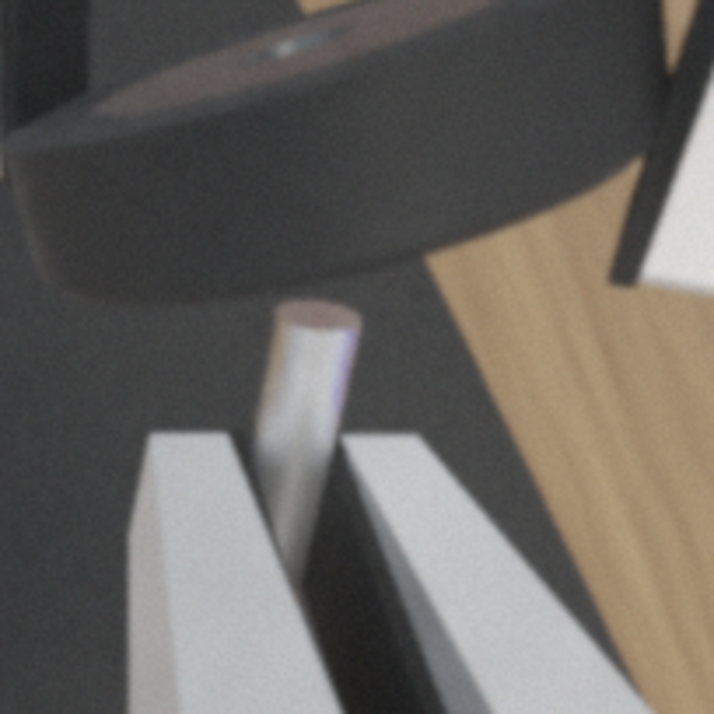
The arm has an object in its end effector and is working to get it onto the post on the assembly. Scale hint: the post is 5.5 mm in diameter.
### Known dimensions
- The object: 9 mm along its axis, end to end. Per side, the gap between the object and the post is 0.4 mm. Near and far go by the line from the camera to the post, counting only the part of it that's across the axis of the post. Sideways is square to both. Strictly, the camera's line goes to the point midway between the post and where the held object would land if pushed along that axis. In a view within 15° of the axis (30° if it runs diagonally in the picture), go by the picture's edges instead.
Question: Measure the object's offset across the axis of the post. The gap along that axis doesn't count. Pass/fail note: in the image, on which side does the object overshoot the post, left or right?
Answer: Left

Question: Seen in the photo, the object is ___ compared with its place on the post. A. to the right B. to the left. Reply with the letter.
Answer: B

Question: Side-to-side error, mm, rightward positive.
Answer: -1.0 mm

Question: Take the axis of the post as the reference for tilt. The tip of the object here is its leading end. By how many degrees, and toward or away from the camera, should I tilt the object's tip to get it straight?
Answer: 2 degrees, away from the camera.

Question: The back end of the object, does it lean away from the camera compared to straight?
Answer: Yes

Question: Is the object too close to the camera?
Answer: Yes.

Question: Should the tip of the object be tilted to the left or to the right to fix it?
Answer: The tip should be tilted to the left.

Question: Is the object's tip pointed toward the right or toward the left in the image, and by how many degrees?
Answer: Toward the right, 21°
